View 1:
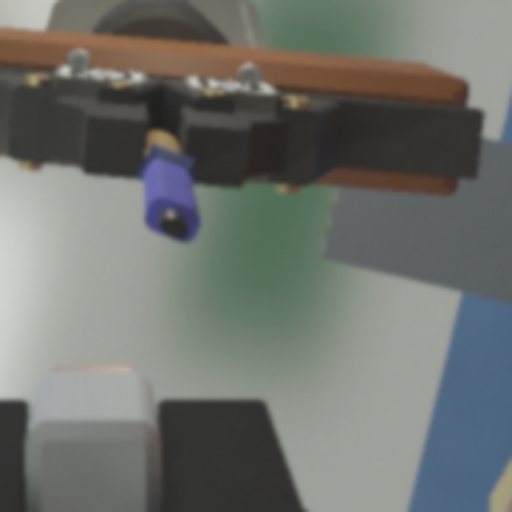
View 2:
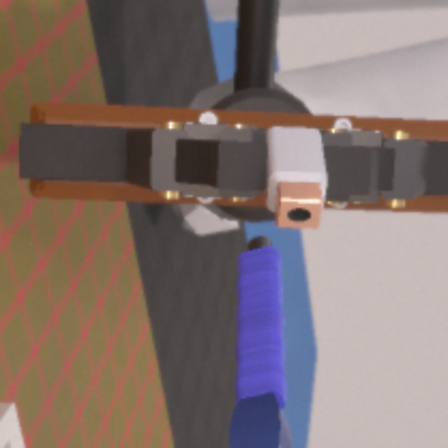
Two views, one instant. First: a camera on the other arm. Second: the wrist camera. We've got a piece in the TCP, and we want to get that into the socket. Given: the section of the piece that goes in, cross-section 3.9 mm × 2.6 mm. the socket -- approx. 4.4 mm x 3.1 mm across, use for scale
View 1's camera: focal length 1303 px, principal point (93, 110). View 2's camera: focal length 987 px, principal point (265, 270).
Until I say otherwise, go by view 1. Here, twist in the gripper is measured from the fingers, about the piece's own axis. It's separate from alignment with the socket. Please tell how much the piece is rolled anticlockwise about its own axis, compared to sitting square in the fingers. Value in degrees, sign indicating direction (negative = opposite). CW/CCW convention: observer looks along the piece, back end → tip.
+17
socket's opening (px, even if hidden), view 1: (93, 401)
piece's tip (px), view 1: (173, 228)
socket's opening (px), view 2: (299, 215)
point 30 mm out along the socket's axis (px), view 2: (310, 324)
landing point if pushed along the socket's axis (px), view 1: (189, 267)
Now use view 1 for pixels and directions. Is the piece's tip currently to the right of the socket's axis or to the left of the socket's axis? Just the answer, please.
right
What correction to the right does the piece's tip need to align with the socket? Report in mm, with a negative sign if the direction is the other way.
-9.8
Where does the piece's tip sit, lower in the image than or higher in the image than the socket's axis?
higher
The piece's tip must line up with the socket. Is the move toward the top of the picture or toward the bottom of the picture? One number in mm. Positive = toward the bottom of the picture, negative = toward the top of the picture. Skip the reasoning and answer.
+13.9
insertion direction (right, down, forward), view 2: [-0.04, -0.67, 0.74]
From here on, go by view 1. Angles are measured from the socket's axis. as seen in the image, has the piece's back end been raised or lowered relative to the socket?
it's been raised.
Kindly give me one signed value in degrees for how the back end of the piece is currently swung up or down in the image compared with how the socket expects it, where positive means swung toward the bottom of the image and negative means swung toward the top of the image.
-3°
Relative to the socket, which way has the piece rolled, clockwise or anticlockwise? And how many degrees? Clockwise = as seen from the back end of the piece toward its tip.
anticlockwise, 22°
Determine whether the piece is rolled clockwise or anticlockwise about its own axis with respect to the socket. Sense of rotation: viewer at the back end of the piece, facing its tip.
anticlockwise
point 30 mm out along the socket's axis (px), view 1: (93, 331)
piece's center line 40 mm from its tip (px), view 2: (261, 423)
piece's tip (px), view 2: (259, 242)
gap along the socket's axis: 25.1 mm
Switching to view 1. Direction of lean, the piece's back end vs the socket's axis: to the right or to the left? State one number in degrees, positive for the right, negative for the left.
+2
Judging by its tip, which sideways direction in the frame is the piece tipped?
Left
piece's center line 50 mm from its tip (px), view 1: (165, 162)
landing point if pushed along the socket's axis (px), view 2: (254, 154)
